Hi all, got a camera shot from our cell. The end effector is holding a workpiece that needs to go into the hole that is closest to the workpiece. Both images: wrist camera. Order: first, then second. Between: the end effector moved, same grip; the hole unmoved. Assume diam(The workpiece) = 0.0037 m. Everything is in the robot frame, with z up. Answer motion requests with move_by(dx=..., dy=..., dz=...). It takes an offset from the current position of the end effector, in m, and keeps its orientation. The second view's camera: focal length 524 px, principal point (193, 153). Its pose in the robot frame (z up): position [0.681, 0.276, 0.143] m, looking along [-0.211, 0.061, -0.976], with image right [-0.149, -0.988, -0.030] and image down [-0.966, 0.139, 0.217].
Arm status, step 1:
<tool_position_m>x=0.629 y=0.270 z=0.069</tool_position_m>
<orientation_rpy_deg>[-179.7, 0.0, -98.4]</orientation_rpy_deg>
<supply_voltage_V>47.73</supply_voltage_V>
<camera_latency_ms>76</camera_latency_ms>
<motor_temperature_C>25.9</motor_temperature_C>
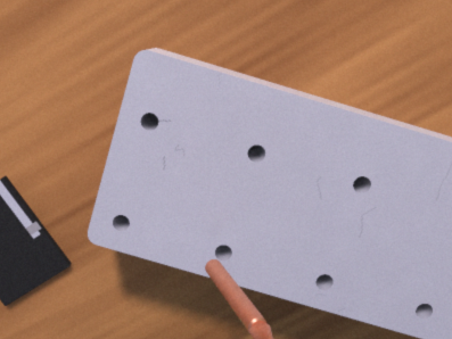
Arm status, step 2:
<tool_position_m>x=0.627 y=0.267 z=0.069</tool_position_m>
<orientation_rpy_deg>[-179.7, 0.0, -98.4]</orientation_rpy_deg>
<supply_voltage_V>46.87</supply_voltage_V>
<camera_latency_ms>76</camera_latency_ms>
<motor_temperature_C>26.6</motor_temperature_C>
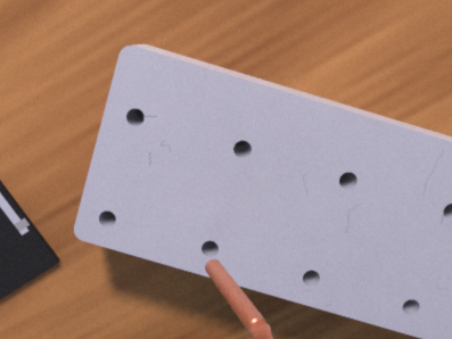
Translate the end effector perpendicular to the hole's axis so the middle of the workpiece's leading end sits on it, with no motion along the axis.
move_by(dx=0.000, dy=0.001, dz=0.000)
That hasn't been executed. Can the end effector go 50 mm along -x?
move_by(dx=-0.050, dy=0.000, dz=0.000)
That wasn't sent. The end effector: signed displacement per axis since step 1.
x=-0.002 y=-0.003 z=0.000
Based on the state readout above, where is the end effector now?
x=0.627 y=0.267 z=0.069
